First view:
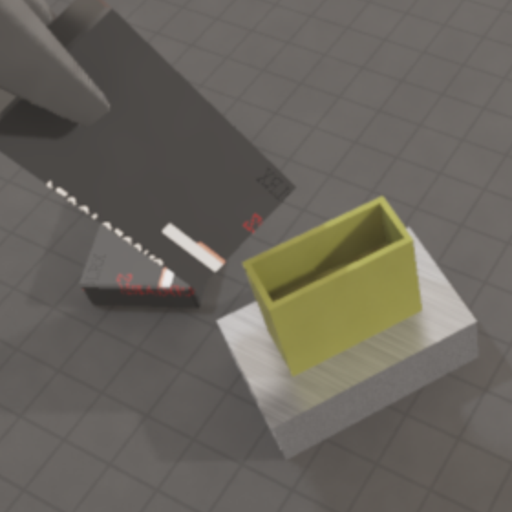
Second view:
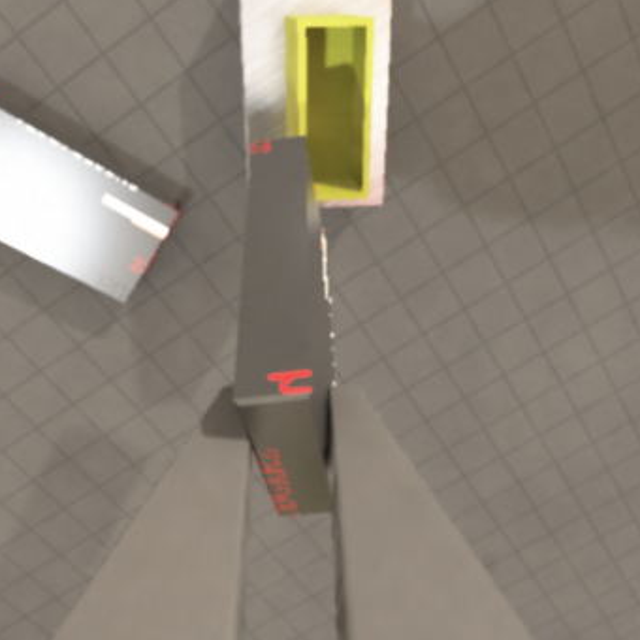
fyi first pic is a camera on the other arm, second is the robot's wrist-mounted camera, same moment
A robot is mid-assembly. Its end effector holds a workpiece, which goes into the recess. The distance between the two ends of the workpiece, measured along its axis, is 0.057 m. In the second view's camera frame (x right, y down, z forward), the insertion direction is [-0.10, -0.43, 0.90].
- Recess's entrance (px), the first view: x=328, y=251
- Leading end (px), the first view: x=237, y=228
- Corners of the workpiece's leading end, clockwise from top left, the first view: x=274, y=170, x=294, y=189, x=199, y=288, x=181, y=267
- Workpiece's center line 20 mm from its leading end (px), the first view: x=177, y=178
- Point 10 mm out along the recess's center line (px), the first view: x=320, y=222
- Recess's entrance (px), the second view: x=335, y=114
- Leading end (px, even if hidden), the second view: x=292, y=203
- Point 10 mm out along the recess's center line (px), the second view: x=344, y=122
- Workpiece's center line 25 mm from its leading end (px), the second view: x=292, y=294
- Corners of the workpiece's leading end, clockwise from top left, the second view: x=255, y=143, x=302, y=136, x=324, y=255, x=284, y=260
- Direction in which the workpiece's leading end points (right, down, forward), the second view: [0.00, -0.73, 0.68]
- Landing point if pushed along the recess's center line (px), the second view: x=288, y=193
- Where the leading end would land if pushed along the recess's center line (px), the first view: x=246, y=251

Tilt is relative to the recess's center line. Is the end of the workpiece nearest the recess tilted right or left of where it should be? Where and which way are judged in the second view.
right

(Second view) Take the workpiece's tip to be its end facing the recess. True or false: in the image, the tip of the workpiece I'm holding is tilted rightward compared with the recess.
True

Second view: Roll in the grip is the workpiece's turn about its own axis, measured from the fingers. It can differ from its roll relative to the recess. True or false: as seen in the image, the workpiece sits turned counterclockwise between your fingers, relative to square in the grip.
True

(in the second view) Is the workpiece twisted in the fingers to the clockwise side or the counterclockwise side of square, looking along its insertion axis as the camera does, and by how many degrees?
the counterclockwise side, 10 degrees

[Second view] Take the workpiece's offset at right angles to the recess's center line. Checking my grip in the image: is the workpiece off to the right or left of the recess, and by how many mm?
Left, 9.1 mm

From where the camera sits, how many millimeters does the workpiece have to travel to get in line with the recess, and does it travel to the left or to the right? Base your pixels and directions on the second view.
9.1 mm, to the right

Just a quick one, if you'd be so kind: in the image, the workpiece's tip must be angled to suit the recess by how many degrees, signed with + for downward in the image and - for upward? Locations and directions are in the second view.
+21°

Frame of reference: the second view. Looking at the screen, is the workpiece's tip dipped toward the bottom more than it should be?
No

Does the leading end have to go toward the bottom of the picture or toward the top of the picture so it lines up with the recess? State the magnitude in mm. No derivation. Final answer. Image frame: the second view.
15.2 mm up

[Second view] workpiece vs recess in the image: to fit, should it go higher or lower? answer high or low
high

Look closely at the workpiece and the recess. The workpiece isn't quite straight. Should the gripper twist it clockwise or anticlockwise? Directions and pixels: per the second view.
clockwise

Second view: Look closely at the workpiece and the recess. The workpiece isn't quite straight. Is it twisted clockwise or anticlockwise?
anticlockwise
